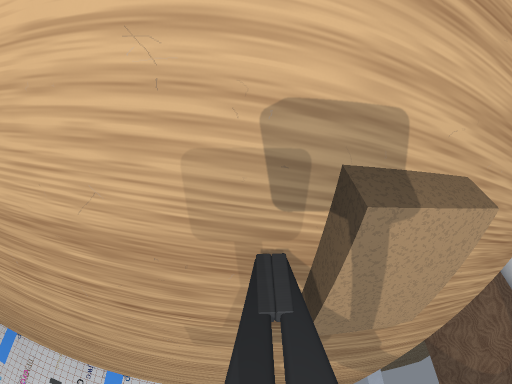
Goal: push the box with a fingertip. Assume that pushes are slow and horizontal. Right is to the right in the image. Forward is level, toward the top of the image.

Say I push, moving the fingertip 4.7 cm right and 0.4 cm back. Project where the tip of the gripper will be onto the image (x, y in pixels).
[351, 259]

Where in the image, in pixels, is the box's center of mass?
[391, 265]

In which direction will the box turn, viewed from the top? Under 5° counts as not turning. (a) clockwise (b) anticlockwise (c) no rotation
c
